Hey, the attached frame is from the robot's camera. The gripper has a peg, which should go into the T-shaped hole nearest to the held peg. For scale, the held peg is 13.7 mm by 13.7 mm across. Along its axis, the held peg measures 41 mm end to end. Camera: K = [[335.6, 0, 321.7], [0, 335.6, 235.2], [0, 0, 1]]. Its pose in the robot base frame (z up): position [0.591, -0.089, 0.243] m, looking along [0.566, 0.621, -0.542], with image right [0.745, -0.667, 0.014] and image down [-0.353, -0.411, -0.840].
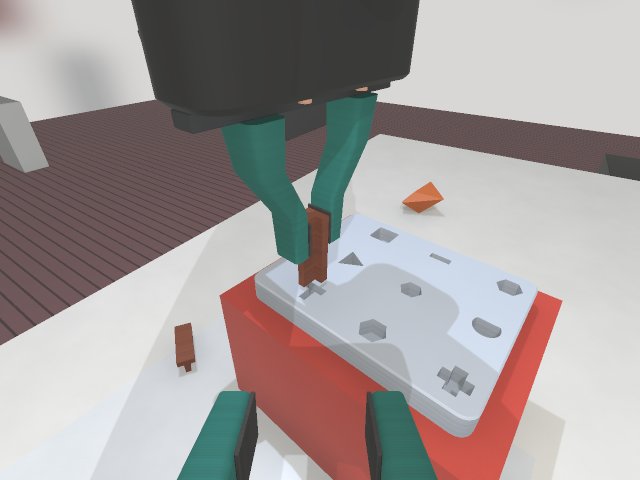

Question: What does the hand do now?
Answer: It's lined up and straight, so slide it straight in.
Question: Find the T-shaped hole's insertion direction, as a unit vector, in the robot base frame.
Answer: [0.00, 0.00, -1.00]
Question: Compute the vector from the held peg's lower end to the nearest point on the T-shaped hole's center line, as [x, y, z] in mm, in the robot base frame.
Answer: [0.0, 0.0, 0.0]
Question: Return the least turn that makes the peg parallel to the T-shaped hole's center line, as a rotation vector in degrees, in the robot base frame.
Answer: [0, 0, 0]
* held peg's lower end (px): [309, 279]
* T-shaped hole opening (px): [309, 291]
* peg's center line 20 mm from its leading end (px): [309, 250]
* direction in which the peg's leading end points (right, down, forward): [-0.02, 0.84, 0.54]
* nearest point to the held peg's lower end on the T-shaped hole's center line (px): [309, 279]
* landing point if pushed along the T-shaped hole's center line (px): [309, 291]
